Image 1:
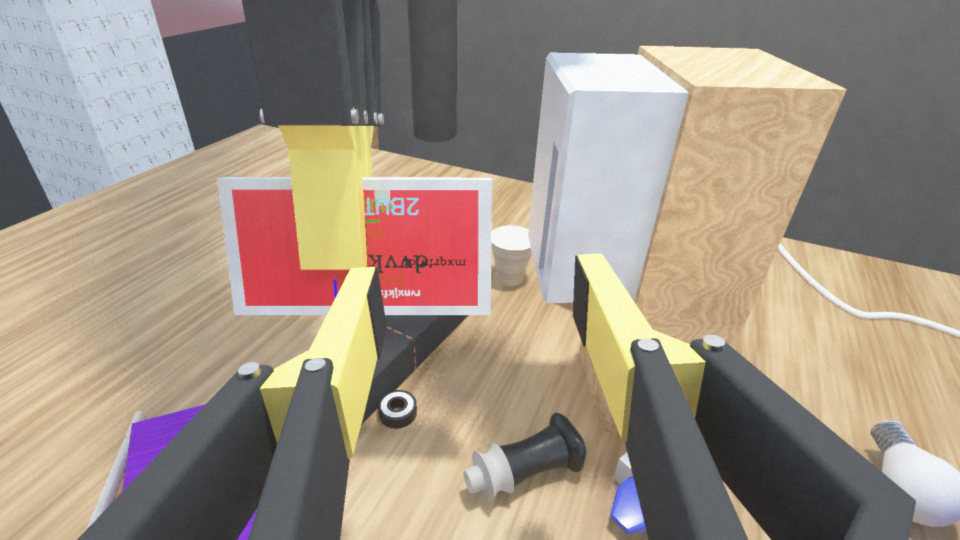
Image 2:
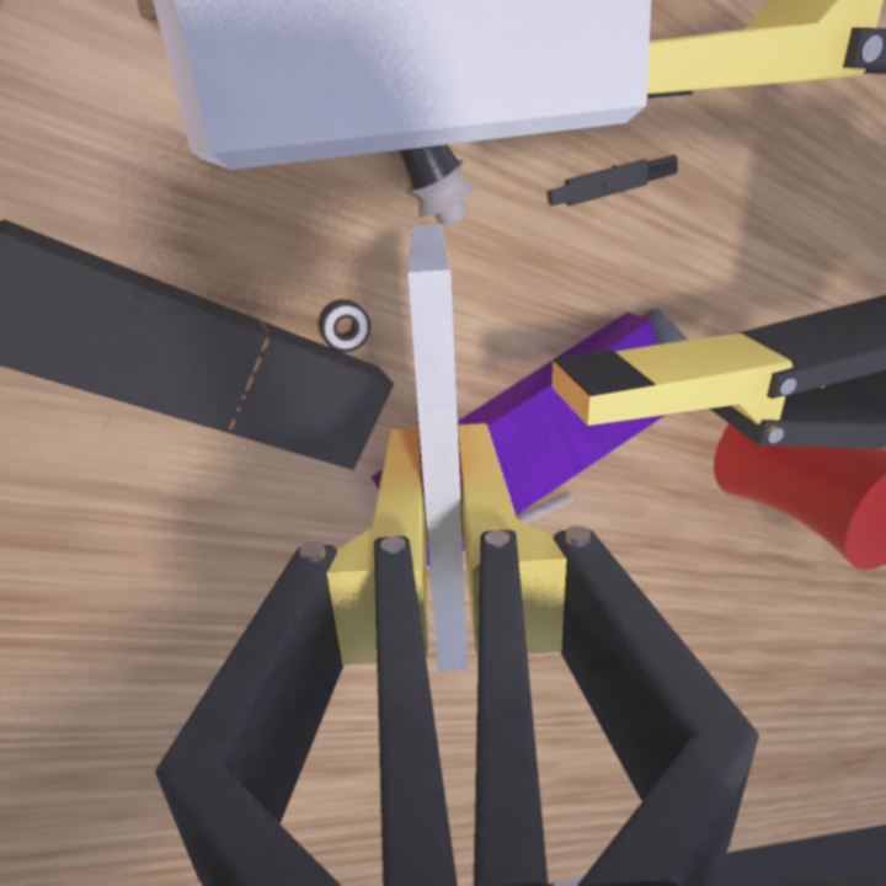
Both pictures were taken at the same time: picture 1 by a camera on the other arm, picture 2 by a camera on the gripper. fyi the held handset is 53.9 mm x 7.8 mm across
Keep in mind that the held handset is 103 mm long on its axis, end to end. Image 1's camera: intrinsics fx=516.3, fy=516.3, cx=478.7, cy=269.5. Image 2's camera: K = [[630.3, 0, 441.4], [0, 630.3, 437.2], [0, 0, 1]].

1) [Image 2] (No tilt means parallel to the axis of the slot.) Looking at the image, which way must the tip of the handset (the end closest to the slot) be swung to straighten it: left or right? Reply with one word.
left

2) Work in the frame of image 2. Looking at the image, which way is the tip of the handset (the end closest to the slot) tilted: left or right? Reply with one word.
right

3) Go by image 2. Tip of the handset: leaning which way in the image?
Right

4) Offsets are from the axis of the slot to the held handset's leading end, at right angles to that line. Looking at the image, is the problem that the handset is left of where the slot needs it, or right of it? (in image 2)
It's left of it.

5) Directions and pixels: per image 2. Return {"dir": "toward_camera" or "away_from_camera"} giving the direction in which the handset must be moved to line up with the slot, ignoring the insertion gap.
{"dir": "toward_camera"}

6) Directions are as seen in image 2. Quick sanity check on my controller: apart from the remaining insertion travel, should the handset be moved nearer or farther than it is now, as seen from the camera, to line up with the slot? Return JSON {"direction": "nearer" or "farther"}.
{"direction": "nearer"}
